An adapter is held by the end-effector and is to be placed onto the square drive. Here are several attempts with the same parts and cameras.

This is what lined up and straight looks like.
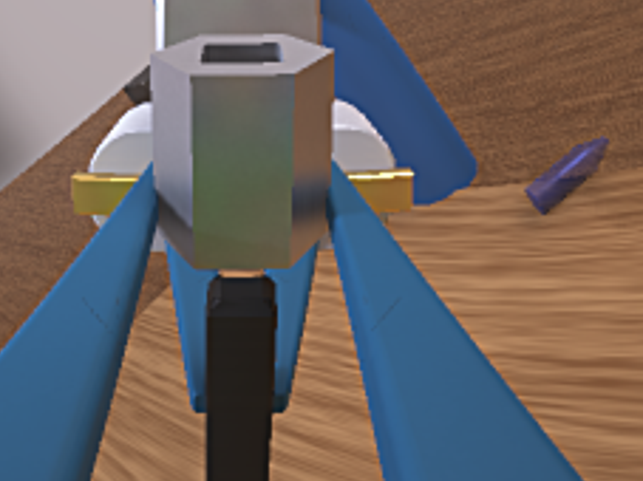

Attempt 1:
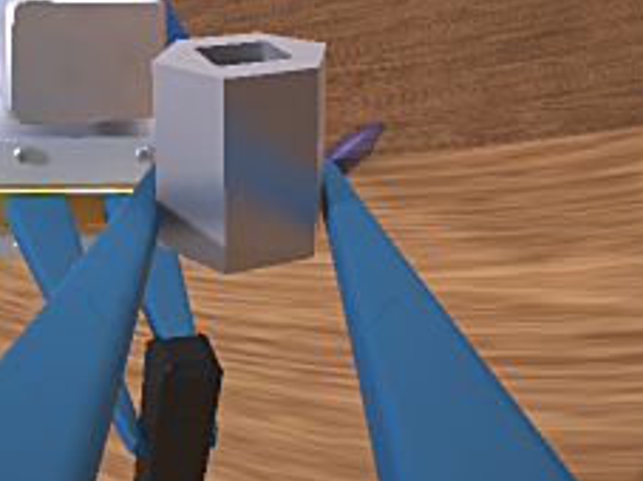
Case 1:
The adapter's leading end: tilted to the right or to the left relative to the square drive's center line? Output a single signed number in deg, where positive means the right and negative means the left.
+6
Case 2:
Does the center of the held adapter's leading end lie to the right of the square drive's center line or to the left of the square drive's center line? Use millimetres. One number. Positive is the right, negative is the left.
+6
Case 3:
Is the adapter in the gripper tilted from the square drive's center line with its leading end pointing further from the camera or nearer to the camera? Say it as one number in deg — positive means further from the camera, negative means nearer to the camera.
-3
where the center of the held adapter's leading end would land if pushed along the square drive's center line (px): (225, 351)

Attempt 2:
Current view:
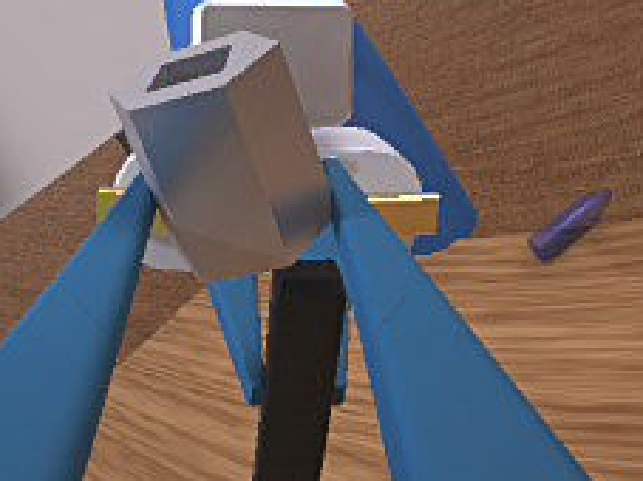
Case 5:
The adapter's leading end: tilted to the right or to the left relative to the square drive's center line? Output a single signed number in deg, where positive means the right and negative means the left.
+20
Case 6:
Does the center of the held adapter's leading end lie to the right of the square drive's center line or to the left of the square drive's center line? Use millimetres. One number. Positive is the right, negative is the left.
-8
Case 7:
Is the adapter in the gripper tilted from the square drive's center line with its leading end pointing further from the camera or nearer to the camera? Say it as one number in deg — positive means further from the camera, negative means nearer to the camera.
+9
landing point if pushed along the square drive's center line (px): (253, 269)

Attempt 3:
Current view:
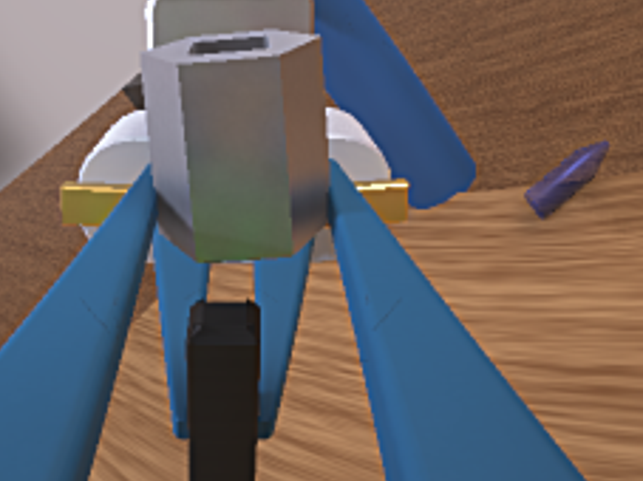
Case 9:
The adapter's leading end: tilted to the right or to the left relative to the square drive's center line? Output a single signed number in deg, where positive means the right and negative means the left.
+4
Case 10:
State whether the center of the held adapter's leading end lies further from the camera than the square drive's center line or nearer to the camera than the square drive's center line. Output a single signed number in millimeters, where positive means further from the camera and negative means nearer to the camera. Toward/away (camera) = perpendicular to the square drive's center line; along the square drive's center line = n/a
+5
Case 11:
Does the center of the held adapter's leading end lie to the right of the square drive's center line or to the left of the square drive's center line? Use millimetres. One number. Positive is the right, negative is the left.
+3
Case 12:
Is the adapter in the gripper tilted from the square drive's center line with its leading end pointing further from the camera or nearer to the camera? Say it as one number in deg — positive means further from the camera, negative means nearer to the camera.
-4
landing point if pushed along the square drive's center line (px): (244, 294)

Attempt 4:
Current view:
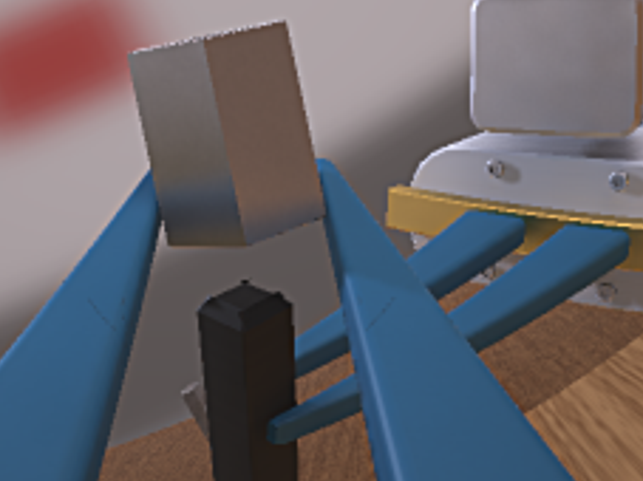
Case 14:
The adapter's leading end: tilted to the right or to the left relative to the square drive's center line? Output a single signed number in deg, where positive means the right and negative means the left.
+7
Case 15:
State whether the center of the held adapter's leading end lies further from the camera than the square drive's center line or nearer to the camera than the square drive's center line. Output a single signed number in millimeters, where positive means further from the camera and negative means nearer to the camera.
+1
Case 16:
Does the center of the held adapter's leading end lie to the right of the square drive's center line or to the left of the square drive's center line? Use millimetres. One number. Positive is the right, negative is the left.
+1
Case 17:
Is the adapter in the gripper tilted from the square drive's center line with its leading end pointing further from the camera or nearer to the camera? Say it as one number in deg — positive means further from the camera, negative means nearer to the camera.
-8
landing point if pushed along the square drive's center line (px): (252, 292)

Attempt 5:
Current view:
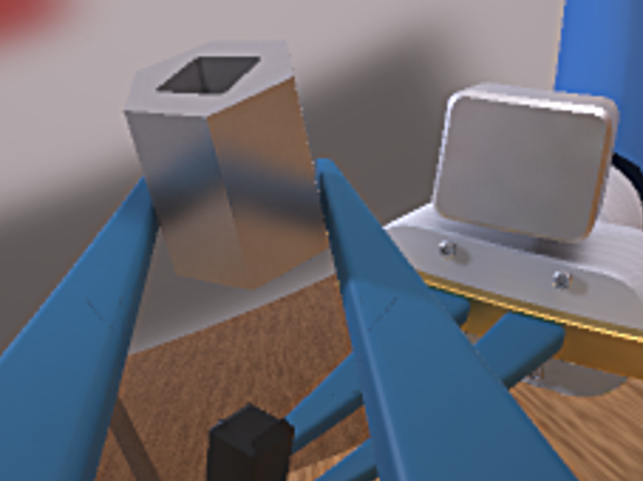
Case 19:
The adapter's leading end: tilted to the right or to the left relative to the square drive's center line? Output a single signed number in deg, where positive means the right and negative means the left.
+14
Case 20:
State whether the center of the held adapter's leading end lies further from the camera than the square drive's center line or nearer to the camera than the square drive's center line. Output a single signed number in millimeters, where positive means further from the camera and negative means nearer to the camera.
+2
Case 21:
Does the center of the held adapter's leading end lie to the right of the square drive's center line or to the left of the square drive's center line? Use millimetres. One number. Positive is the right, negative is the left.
-3
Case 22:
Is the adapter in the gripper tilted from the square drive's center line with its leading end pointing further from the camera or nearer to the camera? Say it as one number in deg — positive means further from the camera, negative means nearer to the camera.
+9
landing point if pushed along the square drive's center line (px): (236, 412)

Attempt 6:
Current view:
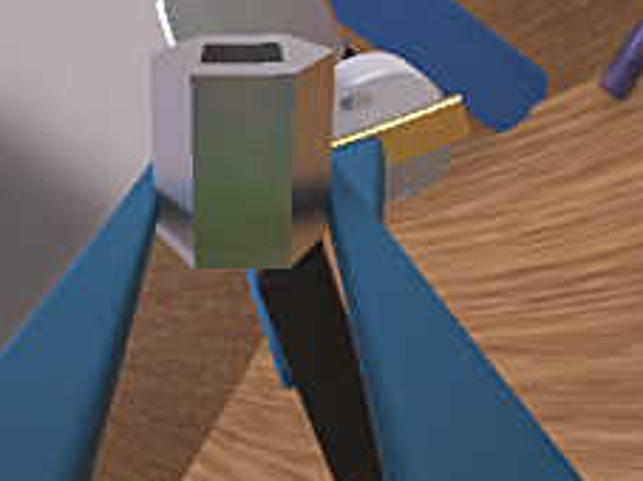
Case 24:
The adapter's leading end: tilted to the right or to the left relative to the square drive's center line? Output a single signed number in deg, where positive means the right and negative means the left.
-18
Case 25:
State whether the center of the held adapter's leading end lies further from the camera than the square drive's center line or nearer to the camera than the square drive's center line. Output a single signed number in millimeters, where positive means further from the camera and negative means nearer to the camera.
+1
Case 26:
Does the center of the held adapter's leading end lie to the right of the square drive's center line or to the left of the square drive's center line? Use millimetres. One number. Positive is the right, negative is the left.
-5
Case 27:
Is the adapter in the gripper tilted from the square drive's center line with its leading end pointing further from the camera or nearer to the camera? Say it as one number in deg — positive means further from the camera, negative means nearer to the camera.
+3
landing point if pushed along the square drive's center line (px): (251, 258)

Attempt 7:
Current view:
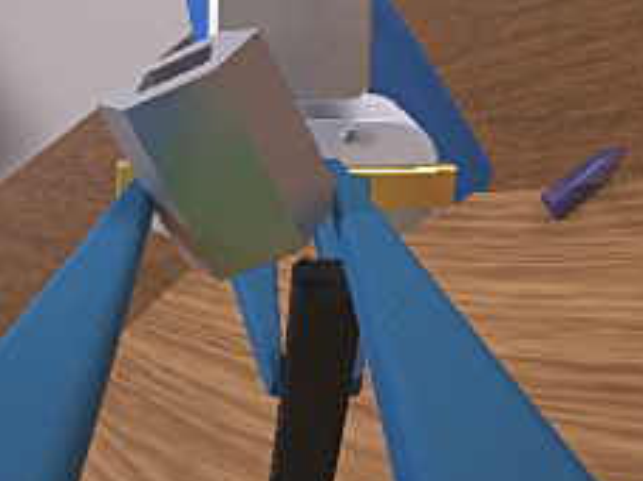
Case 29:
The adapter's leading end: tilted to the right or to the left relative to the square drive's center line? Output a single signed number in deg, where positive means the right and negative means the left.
+27
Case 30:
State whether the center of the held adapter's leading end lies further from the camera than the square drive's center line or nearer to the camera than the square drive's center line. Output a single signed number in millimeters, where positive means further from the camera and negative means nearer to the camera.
-2
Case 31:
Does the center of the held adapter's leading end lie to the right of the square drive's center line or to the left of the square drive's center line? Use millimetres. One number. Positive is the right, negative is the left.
-9
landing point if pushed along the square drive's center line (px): (259, 273)
